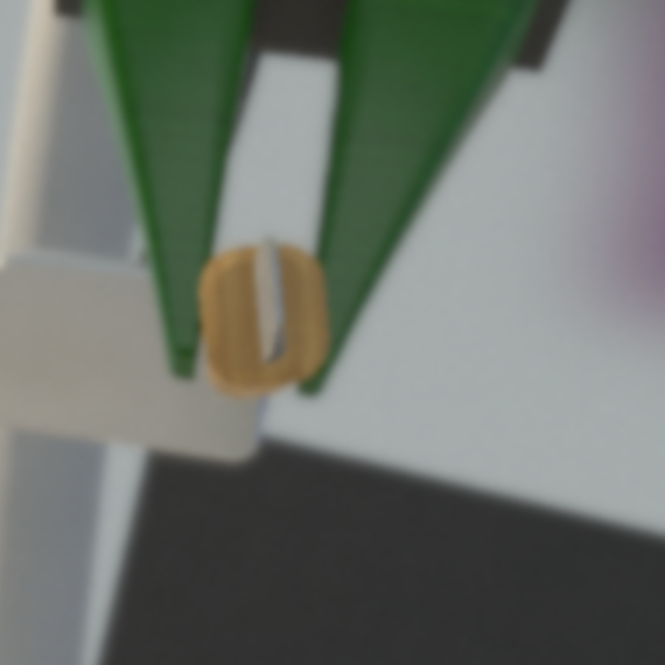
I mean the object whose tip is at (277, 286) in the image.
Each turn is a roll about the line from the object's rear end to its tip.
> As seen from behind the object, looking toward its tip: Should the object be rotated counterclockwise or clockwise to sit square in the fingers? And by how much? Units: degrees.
13° counterclockwise

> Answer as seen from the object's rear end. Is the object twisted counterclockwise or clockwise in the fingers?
Clockwise
